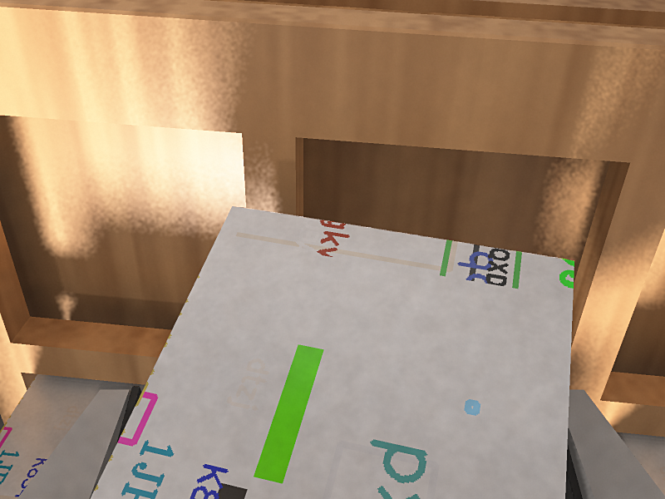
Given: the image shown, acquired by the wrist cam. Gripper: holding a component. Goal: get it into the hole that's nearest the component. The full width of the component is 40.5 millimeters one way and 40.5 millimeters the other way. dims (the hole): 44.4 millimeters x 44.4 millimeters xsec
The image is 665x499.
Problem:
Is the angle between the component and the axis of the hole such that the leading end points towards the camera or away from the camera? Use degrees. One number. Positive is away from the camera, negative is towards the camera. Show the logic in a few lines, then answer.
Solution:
Leading end at (393, 322)
20 mm back along its center line: (360, 456)
If it were straight, that would be at (386, 435)
The difference has a component of 27.9 px away from the camera
At about 5.47 px/mm, that's 27.9 / 5.47 = 5.1 mm
Its back end leans asin(5.1 / 20) = 15° that way, so its leading end points towards the camera
So: -15
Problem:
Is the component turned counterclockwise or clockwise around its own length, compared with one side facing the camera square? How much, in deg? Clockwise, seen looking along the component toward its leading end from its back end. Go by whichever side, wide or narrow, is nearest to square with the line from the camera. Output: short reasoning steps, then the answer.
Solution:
Across its leading end, its midline runs from (262, 298) to (533, 348)
Square to the camera, that would run from (261, 289) to (529, 356)
So it's rolled about 6° counterclockwise
So: 6° counterclockwise
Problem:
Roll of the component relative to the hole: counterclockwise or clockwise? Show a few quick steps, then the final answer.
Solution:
Across its leading end, its midline runs from (262, 298) to (533, 348)
Matched to the hole, that would run from (262, 296) to (532, 350)
So it's rolled about 2° counterclockwise
So: Counterclockwise
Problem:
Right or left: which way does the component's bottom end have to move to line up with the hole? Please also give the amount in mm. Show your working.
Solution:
Leading end at (393, 322), hole at (440, 281)
Gap along the axis ≈ 10.2 mm
Pushed straight in, it lands at (395, 278)
Its miss has a component of 44.9 px left
Scale that way ≈ 6.58 px/mm
Offset = 44.9 / 6.58 = 6.8 mm
So: 6.8 mm right
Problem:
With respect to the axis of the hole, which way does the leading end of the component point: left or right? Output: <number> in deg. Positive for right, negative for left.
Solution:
9
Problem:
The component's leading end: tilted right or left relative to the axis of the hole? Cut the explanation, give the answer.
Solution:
Right
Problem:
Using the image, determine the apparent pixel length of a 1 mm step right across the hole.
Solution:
6.6
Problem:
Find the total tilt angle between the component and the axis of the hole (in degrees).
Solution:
18
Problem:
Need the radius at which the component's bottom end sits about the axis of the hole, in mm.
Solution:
6.8
